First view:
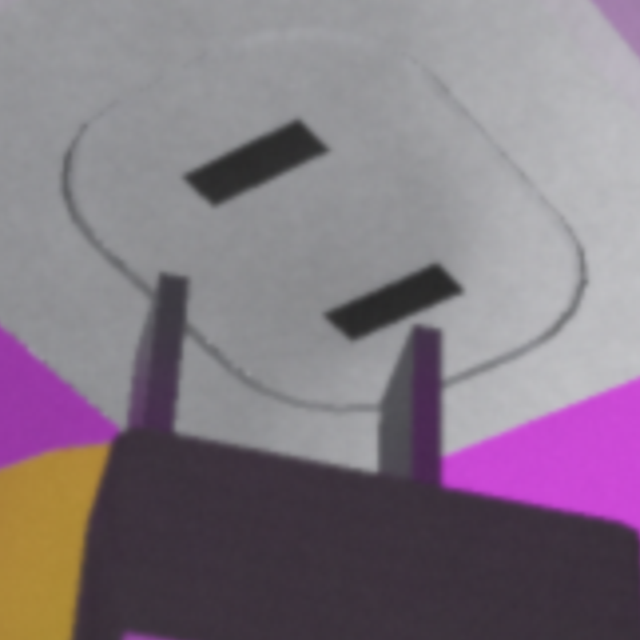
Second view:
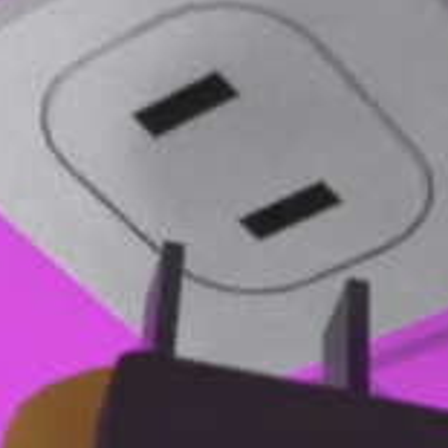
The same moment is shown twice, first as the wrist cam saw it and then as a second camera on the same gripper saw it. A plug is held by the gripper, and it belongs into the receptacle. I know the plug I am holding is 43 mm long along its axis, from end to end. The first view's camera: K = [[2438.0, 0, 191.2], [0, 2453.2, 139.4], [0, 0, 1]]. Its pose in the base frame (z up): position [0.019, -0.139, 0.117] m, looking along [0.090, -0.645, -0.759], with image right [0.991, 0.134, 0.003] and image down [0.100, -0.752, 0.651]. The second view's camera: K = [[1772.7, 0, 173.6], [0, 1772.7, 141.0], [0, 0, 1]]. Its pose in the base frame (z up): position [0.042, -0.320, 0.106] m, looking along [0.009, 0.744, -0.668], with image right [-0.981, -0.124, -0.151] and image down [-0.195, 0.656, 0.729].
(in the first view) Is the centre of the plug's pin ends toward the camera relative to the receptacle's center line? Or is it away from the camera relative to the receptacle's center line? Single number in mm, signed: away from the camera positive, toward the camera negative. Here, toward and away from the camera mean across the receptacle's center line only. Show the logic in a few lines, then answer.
The first view: leading end at (287, 336), receptacle at (326, 235)
The second view: leading end at (256, 285), receptacle at (238, 159)
Let g be the gap along the axis, d the offset away from the first view's camera, and s the offset to the right in the first view
s ≈ -1.7 mm
In the first view it looks 5.1 mm out along the axis: 0.72 g + 0.69 d + 0.01 s = 5.1
In the second view it looks 8.6 mm out along the axis: 0.7 g - 0.71 d + 0.01 s = 8.6
Solving: g = 9.6 mm, d = -2.6 mm
Answer: -2.6

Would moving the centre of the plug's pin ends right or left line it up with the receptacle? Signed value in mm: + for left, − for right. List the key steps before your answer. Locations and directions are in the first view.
Leading end at (287, 336), receptacle at (326, 235)
Gap along the axis ≈ 9.6 mm
Pushed straight in, it lands at (295, 198)
Its miss has a component of 32.6 px left
Scale that way ≈ 18.91 px/mm
Offset = 32.6 / 18.91 = 1.7 mm
Answer: -1.7

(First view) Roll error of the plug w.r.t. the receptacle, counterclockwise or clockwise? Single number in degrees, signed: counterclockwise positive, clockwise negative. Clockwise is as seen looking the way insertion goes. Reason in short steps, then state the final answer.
Across its leading end, its midline runs from (147, 308) to (424, 364)
Matched to the receptacle, that would run from (200, 253) to (368, 414)
So it's rolled about 40° counterclockwise
Answer: 40
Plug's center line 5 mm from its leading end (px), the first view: (282, 414)
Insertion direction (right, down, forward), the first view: [0.07, -0.69, 0.72]
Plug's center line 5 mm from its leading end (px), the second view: (252, 342)
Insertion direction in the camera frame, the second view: [0.07, -0.69, 0.72]
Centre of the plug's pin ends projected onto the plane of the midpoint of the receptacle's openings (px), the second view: (261, 186)

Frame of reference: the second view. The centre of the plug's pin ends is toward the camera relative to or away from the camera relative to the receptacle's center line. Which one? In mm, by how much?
Away, 2.6 mm

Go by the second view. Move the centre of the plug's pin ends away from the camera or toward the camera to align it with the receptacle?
Toward
